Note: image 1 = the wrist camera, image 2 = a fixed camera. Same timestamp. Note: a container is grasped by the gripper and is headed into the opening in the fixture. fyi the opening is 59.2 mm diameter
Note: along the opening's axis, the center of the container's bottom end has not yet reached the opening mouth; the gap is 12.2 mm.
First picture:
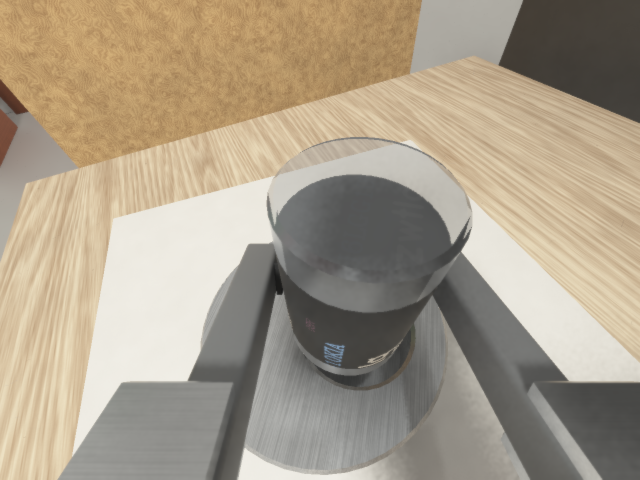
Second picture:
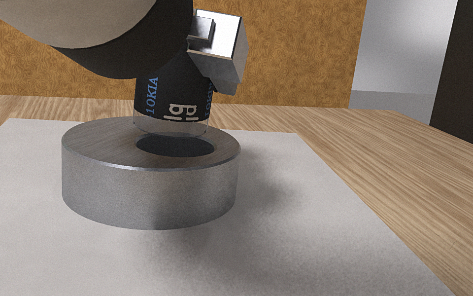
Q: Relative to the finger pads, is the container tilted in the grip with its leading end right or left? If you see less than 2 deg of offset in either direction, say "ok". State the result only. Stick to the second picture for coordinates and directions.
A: ok
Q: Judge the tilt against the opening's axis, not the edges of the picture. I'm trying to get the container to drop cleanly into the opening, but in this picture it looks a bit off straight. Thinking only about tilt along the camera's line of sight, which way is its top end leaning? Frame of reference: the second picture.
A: Toward the camera
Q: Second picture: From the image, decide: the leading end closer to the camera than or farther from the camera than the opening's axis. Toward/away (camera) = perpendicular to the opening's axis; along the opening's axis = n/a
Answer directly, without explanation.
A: farther
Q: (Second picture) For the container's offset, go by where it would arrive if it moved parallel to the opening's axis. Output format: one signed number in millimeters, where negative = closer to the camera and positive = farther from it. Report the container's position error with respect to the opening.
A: 1.5
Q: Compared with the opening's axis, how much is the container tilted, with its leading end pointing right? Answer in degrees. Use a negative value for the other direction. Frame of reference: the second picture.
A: -3
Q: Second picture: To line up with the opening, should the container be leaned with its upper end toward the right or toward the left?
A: Its upper end should be leaned toward the left.
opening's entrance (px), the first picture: (355, 326)
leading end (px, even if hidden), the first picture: (345, 317)
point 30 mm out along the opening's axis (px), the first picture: (357, 301)
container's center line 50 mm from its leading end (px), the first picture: (355, 263)
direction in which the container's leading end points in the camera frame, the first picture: [0.00, 0.62, 0.78]
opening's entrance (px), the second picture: (175, 143)
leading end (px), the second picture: (169, 126)
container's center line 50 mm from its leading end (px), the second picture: (178, 60)
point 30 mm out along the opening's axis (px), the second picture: (178, 104)
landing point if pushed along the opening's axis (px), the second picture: (169, 142)
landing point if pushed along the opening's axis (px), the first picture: (345, 326)
